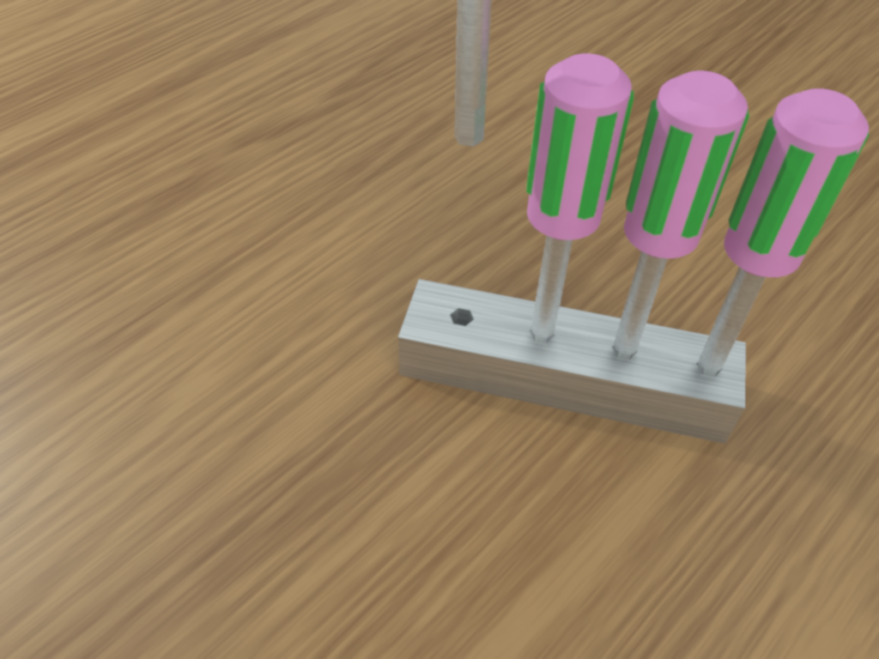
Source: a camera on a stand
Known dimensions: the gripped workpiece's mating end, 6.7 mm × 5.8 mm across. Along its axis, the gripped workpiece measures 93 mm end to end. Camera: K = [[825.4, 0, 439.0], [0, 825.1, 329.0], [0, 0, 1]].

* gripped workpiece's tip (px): (468, 139)
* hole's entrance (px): (461, 317)
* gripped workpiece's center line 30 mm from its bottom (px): (474, 11)
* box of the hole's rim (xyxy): [450, 308, 473, 326]
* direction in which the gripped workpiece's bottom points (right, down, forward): [-0.01, 0.66, 0.75]
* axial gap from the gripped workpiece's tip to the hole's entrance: 66.1 mm
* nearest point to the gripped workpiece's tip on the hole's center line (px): (473, 128)
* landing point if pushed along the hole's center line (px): (458, 327)
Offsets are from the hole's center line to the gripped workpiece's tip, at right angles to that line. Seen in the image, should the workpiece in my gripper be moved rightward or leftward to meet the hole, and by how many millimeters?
Rightward, 0.9 mm
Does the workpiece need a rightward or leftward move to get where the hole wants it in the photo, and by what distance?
Rightward, 0.9 mm
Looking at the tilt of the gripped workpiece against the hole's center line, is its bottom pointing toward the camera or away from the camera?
toward
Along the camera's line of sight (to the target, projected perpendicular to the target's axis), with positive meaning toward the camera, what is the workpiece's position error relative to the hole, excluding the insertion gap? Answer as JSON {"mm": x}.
{"mm": 3.9}
